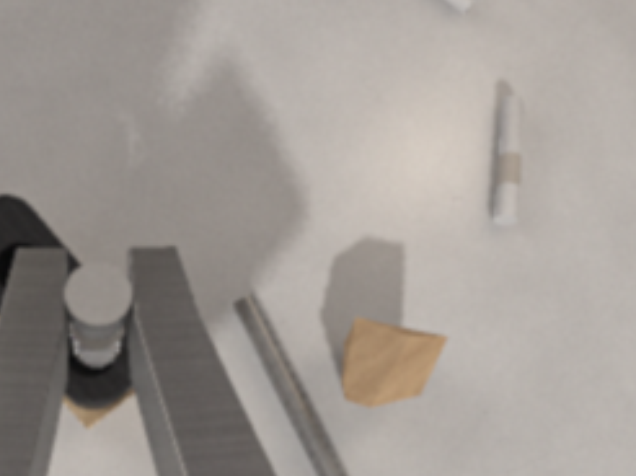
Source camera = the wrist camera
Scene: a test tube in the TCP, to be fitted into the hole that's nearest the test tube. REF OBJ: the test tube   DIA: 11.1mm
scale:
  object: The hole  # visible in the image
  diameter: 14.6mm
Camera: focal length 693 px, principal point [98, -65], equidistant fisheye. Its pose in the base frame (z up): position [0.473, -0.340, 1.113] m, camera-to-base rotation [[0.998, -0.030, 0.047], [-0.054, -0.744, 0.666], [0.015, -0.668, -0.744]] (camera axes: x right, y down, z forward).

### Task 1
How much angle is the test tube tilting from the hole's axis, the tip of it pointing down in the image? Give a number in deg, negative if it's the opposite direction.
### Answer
0

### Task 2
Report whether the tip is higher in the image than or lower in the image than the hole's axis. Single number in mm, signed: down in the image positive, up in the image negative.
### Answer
0.9

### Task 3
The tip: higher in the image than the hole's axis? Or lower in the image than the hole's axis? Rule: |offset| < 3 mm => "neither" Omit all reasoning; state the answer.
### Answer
neither

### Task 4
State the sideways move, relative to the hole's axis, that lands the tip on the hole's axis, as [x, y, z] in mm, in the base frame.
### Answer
[-1.4, 1.0, 0.0]

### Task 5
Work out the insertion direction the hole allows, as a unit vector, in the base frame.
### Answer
[0.00, 0.00, -1.00]

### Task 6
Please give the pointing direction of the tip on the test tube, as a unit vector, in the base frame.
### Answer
[0.01, 0.00, -1.00]
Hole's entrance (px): [90, 350]
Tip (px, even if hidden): [96, 345]
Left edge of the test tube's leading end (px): [76, 345]
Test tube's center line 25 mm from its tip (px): [97, 329]
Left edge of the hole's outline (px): [63, 350]
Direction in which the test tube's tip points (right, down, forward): [-0.01, 0.67, 0.74]

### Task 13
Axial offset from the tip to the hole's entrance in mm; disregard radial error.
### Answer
Unclear when looking along the axis: roughly 9 to 30 mm. A look from the side would settle it.
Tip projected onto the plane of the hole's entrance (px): [95, 354]
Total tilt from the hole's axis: 0°
